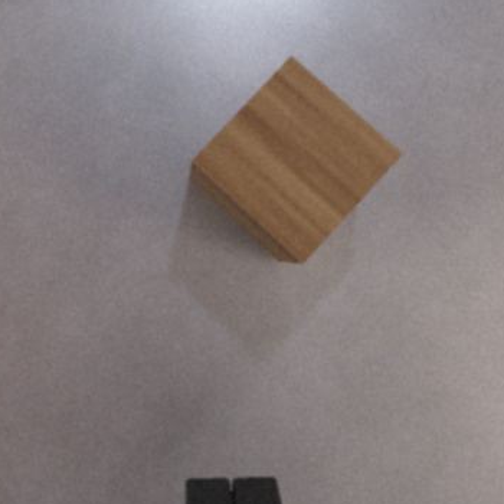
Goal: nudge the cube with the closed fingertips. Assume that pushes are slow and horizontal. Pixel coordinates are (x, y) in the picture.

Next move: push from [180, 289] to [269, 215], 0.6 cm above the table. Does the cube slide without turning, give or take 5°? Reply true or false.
false
